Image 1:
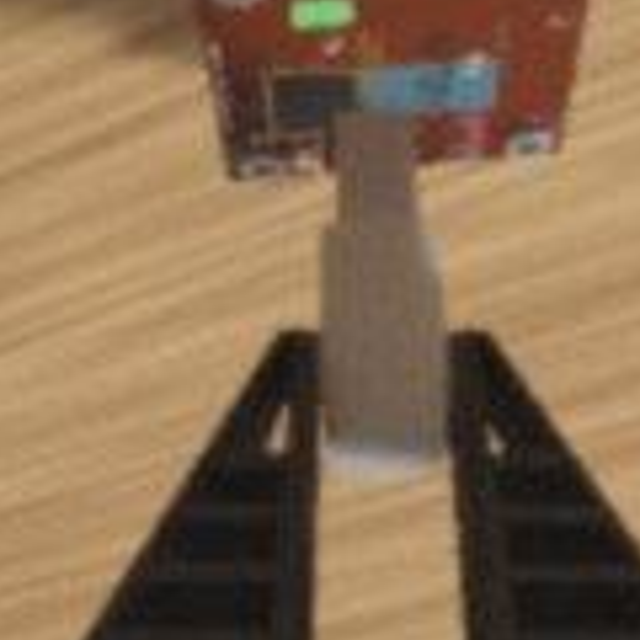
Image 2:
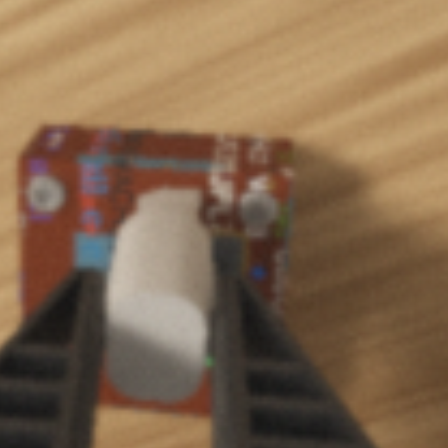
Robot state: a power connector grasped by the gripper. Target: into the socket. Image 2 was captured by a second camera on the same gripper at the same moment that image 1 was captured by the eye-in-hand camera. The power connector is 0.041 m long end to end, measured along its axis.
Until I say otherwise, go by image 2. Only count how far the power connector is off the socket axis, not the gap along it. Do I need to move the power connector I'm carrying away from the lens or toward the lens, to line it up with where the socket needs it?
I need to move it away from the lens.

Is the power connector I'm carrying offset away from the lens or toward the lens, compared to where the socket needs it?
It's offset toward the lens.

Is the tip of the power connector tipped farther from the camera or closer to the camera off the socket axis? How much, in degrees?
1° farther

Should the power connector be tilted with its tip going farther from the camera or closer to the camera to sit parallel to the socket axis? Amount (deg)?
1° closer

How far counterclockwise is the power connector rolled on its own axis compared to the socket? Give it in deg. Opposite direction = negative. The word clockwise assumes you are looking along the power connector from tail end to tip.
-1

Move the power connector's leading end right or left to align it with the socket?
right

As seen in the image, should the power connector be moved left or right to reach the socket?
Right

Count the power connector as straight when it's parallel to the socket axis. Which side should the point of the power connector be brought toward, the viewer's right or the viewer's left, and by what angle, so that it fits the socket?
The viewer's right, 4°

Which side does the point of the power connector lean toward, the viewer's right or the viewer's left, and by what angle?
The viewer's left, 4°

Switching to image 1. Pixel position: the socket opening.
[314, 101]

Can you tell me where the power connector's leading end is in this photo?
[373, 137]

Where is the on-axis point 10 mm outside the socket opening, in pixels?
[319, 168]

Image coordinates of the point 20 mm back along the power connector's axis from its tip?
[379, 277]

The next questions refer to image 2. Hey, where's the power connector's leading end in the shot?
[167, 221]

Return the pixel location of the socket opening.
[210, 268]

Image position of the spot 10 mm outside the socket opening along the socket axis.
[206, 296]

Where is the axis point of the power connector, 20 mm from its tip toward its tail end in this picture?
[162, 275]

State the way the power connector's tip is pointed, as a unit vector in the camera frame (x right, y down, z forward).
[0.11, -0.30, 0.95]

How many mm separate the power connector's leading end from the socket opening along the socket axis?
0.5 mm

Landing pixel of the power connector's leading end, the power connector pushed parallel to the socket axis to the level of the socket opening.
[168, 220]

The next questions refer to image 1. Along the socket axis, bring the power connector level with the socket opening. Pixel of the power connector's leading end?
[373, 133]
